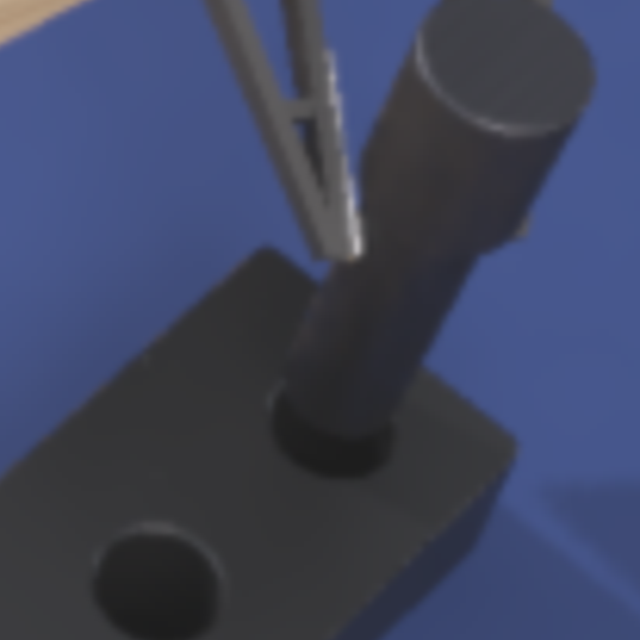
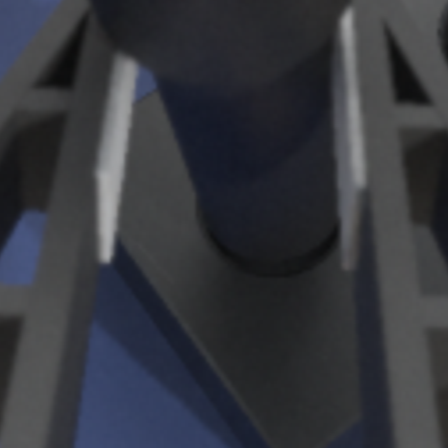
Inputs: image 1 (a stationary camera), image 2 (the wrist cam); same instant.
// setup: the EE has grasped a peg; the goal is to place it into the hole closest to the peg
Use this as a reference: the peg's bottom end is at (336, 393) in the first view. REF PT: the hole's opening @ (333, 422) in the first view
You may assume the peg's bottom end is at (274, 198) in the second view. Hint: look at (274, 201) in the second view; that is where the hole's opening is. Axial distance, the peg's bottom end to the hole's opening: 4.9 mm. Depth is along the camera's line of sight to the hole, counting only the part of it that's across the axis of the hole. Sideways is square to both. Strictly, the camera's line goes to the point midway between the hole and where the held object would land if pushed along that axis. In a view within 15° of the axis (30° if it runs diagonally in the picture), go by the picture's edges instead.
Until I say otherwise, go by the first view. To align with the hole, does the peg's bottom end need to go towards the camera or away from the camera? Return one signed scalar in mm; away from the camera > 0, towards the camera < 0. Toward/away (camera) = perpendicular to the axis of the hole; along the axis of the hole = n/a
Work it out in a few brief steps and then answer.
The first view: lower end at (336, 393), hole at (333, 422)
The second view: lower end at (274, 198), hole at (274, 201)
Let g be the gap along the axis, d the offset away from the first view's camera, and s the offset to the right in the first view
s ≈ -0.8 mm
In the first view it looks 3.6 mm out along the axis: 0.53 g + 0.85 d = 3.6
In the second view it looks 0.4 mm out along the axis: 0.35 g - 0.8 d + 0.5 s = 0.4
Solving: g = 4.9 mm, d = 1.2 mm
Answer: -1.2

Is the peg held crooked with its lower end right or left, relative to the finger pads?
left

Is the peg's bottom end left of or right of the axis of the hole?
left

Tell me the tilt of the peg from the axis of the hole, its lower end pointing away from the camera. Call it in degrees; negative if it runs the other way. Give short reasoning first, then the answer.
Lower end at (336, 393)
50 mm back along its center line: (447, 175)
If it were straight, that would be at (415, 175)
The difference has a component of 11.7 px away from the camera
At about 6.98 px/mm, that's 11.7 / 6.98 = 1.7 mm
Its top leans asin(1.7 / 50) = 2° that way, so its lower end points towards the camera
Answer: -2

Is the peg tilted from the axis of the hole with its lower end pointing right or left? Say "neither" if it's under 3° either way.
left

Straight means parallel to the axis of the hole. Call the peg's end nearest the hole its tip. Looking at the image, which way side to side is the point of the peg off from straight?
Left
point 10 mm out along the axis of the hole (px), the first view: (347, 382)
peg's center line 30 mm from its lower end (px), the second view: (246, 70)
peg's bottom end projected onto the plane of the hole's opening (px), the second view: (274, 214)
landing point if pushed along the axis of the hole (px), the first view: (329, 412)
